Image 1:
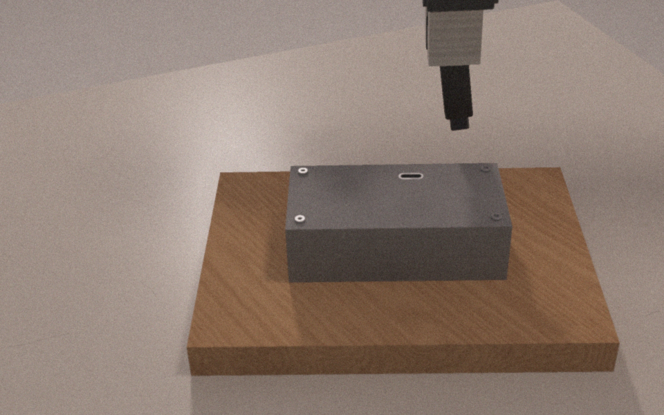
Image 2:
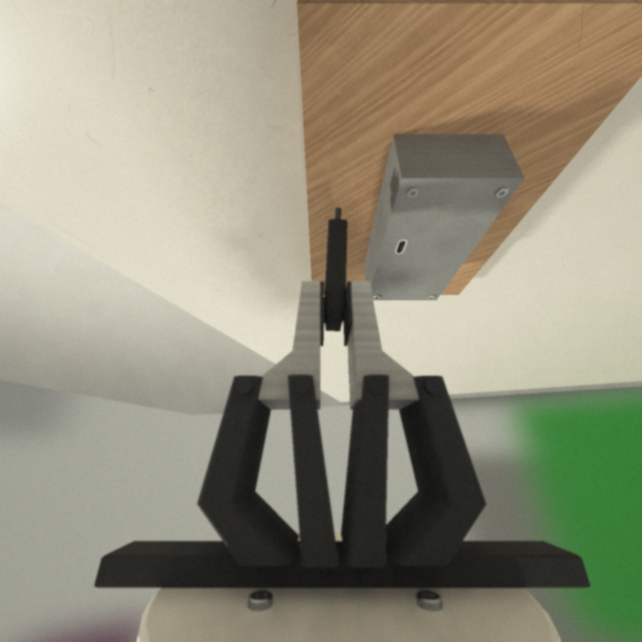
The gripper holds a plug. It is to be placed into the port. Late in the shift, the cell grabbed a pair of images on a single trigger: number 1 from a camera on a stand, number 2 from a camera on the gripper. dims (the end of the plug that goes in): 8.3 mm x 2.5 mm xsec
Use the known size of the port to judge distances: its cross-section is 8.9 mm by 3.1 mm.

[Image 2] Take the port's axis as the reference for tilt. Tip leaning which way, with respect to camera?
Toward the camera.
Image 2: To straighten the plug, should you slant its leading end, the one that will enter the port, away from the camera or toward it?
away
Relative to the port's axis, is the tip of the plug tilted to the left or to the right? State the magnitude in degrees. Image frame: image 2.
5° right
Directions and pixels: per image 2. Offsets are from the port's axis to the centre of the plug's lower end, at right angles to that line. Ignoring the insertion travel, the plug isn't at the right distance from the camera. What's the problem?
It's too close to the camera.
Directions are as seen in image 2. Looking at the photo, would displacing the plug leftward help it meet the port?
No
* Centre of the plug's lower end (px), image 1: (460, 128)
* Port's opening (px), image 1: (410, 176)
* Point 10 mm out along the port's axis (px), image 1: (411, 155)
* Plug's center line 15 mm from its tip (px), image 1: (457, 98)
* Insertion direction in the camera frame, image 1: [0.02, 0.81, 0.58]
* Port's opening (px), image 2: (400, 247)
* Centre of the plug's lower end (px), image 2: (337, 214)
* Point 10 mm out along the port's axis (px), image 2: (403, 263)
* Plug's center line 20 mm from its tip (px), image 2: (336, 257)
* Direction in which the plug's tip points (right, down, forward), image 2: [0.05, -0.94, 0.33]
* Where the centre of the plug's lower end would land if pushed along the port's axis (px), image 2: (337, 208)
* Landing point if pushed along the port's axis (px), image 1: (459, 135)
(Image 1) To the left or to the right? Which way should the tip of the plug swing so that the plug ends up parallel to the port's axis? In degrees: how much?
8° left
